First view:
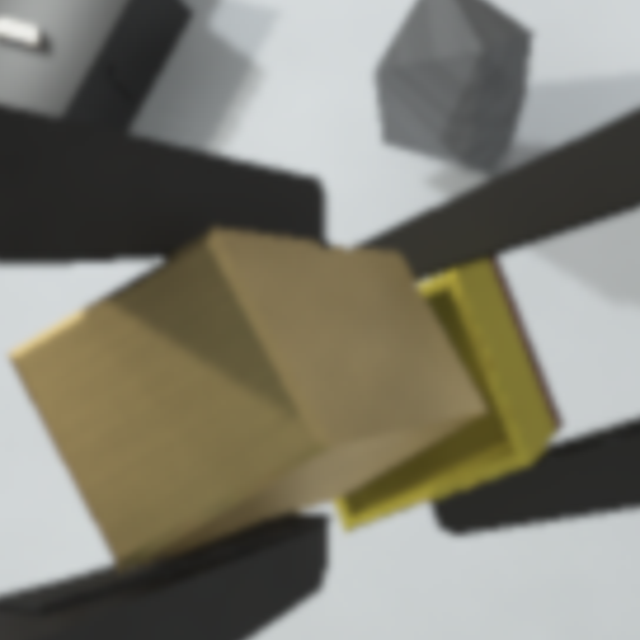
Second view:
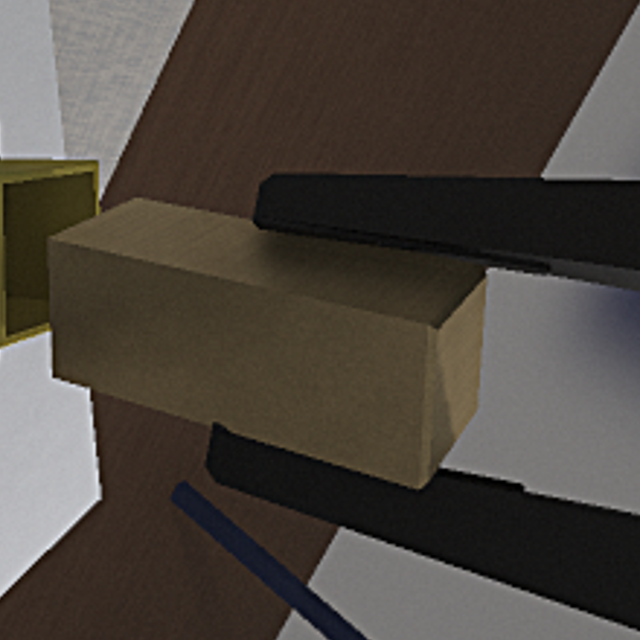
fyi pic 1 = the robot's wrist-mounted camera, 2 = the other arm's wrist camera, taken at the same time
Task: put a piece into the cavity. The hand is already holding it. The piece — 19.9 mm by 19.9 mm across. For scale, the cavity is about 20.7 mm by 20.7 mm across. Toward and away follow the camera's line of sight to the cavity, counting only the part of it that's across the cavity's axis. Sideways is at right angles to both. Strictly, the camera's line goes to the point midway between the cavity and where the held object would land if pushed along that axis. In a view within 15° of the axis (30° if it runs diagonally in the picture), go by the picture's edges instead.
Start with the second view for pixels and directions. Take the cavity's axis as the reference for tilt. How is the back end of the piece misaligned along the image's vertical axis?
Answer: Tilted down
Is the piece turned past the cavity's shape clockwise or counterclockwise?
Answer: counterclockwise
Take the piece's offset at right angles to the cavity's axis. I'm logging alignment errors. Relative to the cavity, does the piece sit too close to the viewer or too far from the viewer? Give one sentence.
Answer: It sits too far from the viewer.
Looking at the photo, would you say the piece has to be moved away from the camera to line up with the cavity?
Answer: No
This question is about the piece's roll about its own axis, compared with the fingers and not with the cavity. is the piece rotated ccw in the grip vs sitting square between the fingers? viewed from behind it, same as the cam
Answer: yes
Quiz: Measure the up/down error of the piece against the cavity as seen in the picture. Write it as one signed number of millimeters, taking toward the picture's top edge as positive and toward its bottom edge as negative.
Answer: -4.3 mm
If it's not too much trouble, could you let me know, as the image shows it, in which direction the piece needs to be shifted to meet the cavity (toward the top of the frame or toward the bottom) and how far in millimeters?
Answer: Toward the top of the frame, 4.3 mm
